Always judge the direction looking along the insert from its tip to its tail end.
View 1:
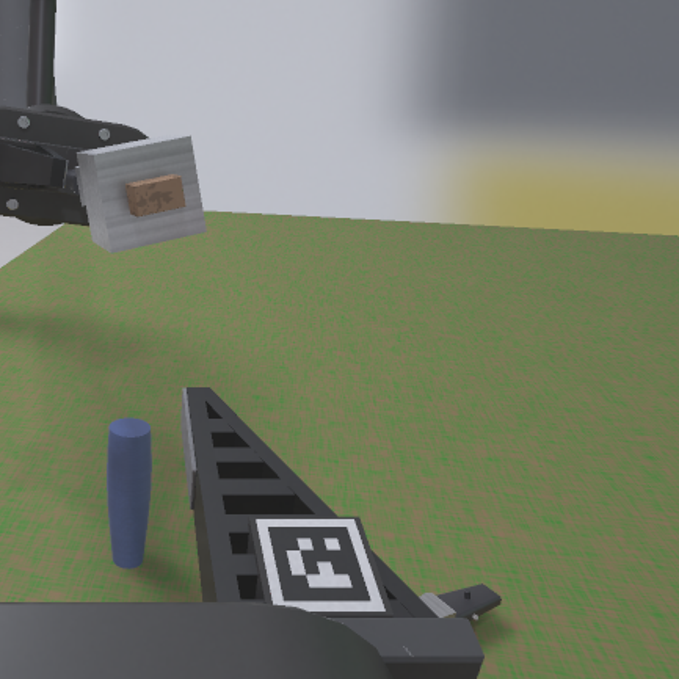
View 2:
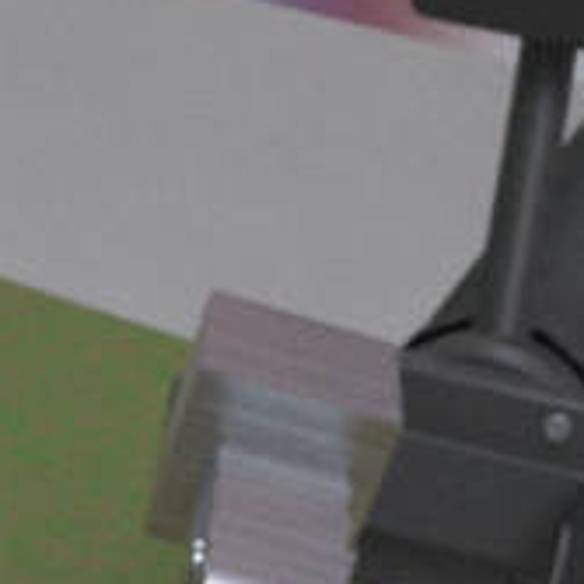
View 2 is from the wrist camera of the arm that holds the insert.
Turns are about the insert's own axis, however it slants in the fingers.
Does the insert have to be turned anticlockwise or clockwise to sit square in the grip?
clockwise

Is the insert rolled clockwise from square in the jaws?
no
